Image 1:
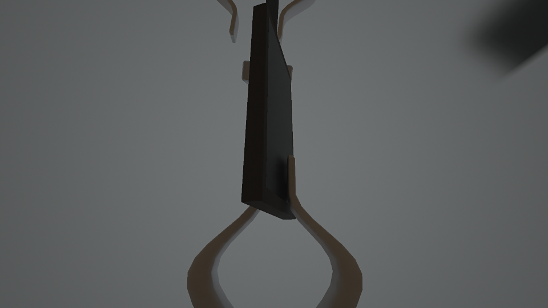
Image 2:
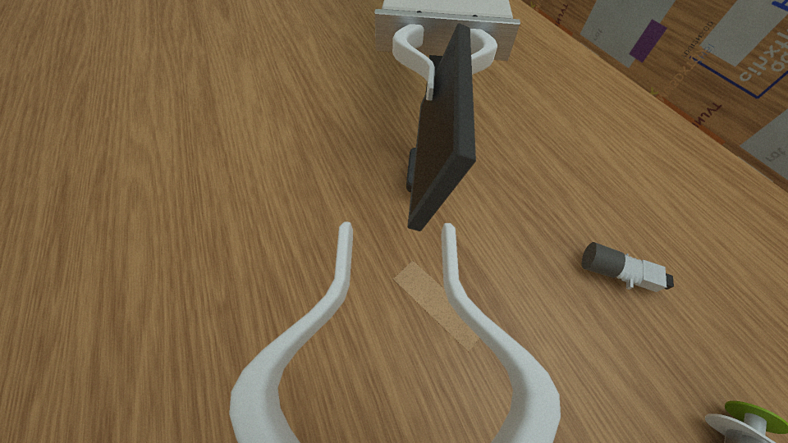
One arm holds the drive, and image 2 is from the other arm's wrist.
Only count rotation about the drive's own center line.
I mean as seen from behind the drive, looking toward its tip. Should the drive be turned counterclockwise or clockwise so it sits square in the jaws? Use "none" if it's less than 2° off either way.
Clockwise

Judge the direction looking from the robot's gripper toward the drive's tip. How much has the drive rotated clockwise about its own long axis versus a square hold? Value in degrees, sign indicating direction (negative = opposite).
-16.8

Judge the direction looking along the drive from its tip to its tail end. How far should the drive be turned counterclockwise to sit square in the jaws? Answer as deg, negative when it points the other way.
16.8

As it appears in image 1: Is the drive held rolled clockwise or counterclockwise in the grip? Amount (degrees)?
Counterclockwise, 16.8°
